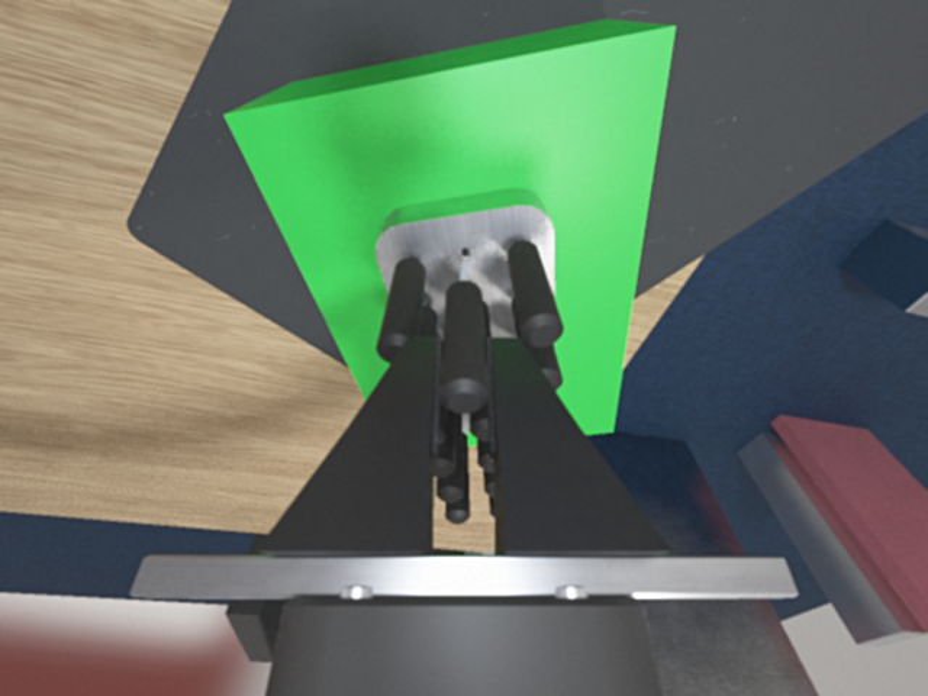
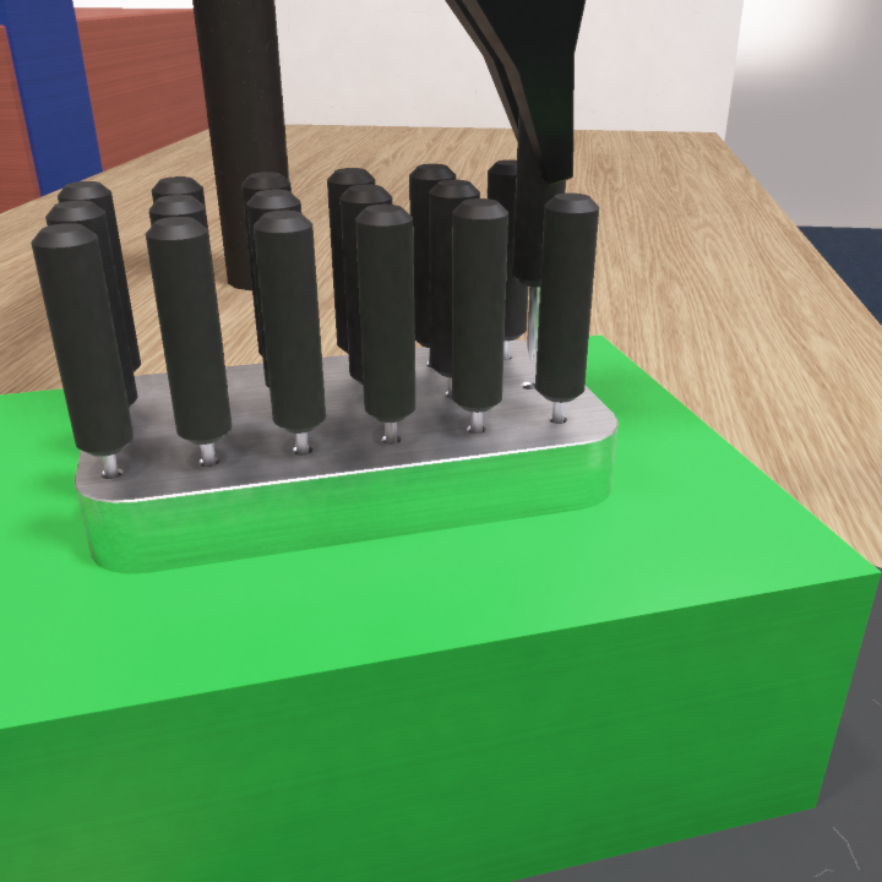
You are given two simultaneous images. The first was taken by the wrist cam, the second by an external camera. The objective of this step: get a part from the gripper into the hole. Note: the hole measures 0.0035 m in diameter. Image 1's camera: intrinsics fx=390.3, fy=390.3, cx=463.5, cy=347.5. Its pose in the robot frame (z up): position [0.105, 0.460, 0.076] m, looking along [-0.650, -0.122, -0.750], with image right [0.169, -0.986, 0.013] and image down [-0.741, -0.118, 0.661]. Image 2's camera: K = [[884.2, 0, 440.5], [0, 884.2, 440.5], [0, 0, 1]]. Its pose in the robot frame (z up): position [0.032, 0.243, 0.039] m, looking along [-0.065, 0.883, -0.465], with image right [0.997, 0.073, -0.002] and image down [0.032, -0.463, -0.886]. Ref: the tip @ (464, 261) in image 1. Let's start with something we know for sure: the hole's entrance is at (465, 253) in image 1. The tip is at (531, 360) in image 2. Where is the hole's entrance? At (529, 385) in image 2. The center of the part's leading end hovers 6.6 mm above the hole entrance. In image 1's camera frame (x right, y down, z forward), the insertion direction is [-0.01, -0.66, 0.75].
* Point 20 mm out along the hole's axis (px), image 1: (466, 282)
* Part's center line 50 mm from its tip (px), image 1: (464, 359)
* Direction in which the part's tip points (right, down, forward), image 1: [0.00, -0.66, 0.76]
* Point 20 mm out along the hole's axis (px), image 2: (532, 309)
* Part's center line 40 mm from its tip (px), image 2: (540, 195)
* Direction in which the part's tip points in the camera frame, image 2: [0.00, 0.89, 0.45]
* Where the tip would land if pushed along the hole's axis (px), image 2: (530, 384)
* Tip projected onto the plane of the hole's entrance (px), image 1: (463, 252)

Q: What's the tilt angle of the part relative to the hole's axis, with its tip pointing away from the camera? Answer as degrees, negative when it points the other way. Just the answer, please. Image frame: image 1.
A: 0.4
